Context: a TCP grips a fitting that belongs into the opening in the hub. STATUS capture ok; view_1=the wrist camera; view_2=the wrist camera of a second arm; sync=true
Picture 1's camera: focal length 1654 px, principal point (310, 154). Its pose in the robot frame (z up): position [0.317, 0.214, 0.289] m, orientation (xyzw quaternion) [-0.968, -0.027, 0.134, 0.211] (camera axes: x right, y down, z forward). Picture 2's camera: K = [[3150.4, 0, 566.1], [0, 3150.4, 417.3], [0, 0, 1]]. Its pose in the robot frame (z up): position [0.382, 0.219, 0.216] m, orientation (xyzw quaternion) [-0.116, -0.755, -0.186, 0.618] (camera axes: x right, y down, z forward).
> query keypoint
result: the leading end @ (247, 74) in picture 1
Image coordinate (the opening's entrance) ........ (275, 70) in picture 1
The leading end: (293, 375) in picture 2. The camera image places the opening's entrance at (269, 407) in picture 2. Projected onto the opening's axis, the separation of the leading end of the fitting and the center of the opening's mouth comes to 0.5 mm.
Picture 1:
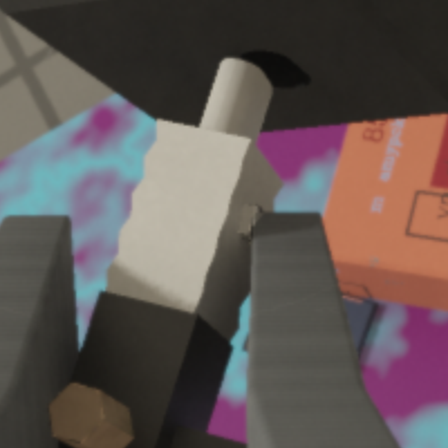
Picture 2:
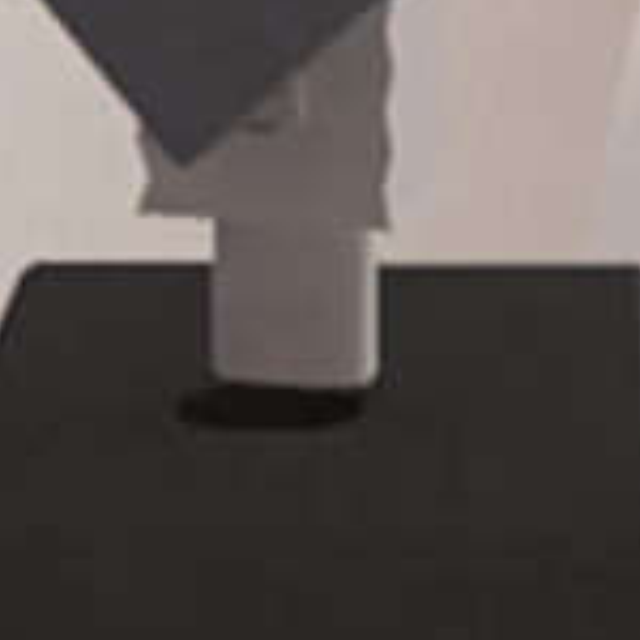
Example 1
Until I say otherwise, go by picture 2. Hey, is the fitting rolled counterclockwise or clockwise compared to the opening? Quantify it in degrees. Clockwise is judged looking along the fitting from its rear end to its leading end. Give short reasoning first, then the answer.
Across its leading end, its midline runs from (216, 369) to (371, 381)
Matched to the opening, that would run from (212, 373) to (374, 377)
So it's rolled about 14° clockwise
Answer: 14 degrees clockwise
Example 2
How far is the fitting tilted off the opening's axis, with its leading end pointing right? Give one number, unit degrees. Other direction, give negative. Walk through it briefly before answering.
Leading end at (293, 375)
10 mm back along its center line: (295, 103)
If it were straight, that would be at (284, 115)
The difference has a component of 12.2 px right
At about 28.18 px/mm, that's 12.2 / 28.18 = 0.4 mm
Its rear end leans asin(0.4 / 10) = 2° that way, so its leading end points left
Answer: -2
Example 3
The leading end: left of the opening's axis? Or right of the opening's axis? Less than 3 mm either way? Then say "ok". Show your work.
Leading end at (293, 375), opening at (269, 407)
Gap along the axis ≈ 0.5 mm
Pushed straight in, it lands at (293, 387)
Its miss has a component of 25.7 px right
Scale that way ≈ 27.57 px/mm
Offset = 25.7 / 27.57 = 0.9 mm
Answer: ok
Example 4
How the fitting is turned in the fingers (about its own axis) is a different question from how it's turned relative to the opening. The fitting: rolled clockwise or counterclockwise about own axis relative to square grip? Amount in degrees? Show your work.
Across its leading end, its midline runs from (216, 369) to (371, 381)
Square in the fingers, that would run from (225, 365) to (362, 385)
So it's rolled about 14° counterclockwise
Answer: 14 degrees counterclockwise
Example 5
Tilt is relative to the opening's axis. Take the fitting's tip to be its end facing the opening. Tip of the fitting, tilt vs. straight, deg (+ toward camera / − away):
11°
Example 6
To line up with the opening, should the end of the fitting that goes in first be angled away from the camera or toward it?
away
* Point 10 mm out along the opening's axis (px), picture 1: (260, 199)
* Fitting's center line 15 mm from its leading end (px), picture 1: (185, 268)
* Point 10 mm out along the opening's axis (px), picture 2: (258, 146)
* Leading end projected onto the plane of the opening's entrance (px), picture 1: (248, 68)
